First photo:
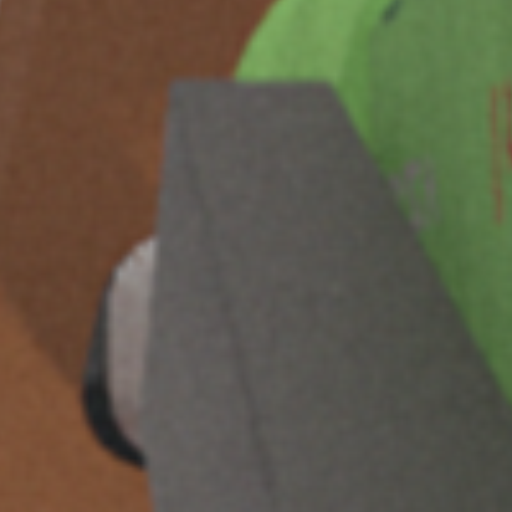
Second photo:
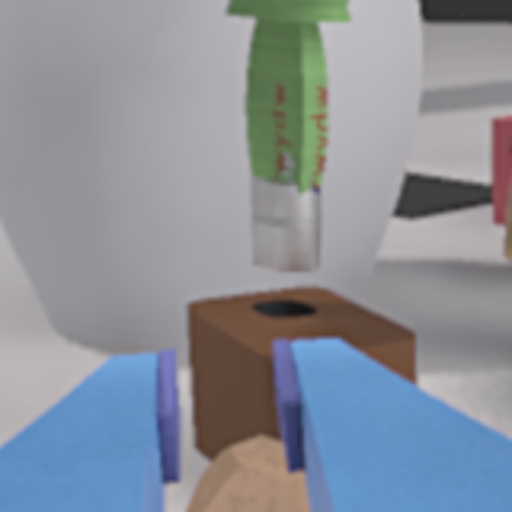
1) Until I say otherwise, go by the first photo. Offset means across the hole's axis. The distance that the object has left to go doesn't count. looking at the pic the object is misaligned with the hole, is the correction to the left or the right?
to the right

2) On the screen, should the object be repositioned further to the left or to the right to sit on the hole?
It should be repositioned further to the right.

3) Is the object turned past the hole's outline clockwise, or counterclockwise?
counterclockwise

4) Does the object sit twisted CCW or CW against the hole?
It sits twisted 14° CCW.

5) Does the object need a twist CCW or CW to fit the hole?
It needs a 14° twist CW.

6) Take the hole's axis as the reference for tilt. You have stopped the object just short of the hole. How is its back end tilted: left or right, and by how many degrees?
Left, 3°
